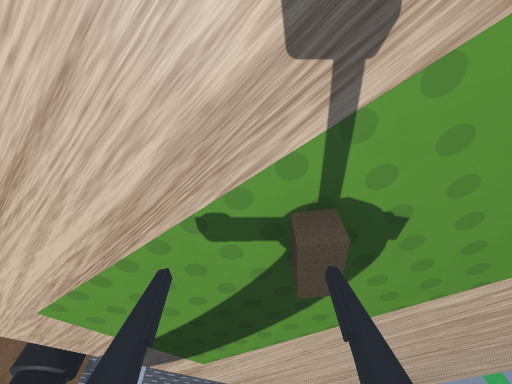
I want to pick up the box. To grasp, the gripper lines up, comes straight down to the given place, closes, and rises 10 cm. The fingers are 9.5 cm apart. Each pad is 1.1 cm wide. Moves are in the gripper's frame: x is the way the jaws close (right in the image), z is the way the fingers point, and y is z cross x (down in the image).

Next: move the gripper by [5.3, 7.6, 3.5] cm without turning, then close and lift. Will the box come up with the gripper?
No.
